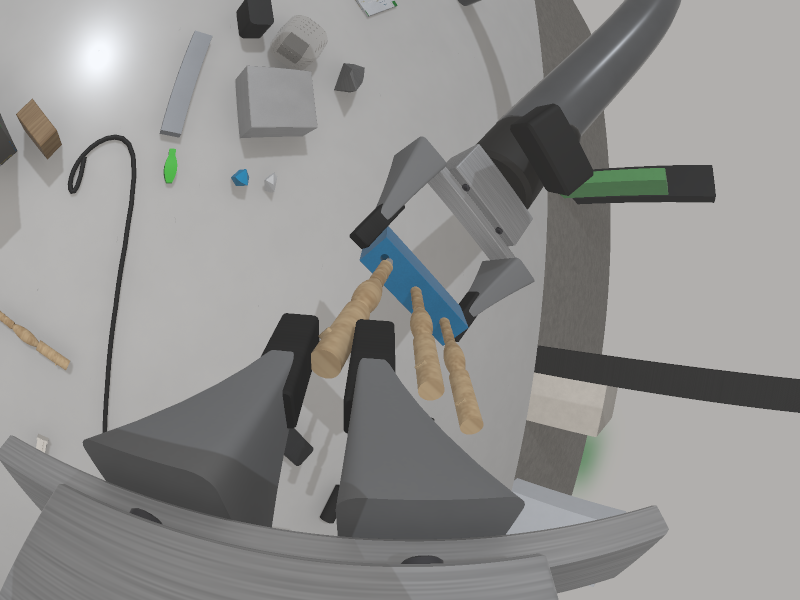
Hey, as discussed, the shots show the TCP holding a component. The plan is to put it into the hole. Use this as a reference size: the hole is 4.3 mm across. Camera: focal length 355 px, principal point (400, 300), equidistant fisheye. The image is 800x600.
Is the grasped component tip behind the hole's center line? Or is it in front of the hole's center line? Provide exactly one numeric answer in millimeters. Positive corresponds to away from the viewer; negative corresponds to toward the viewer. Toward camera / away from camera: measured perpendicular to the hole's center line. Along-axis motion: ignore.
-2.6
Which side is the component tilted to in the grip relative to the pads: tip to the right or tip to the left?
Right
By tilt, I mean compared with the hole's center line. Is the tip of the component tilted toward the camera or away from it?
away
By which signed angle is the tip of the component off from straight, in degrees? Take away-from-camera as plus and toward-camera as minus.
+2°
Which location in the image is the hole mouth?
(384, 258)
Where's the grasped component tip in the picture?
(389, 262)
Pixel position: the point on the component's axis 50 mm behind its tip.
(358, 309)
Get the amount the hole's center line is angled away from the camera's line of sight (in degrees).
19 degrees
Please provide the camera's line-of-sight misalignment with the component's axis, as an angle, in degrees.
21 degrees
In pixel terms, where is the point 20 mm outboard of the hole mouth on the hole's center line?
(384, 273)
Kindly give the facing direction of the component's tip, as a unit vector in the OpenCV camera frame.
[0.17, -0.40, 0.90]
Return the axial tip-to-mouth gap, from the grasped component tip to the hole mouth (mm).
12.1 mm
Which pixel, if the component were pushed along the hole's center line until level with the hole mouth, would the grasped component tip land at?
(389, 253)
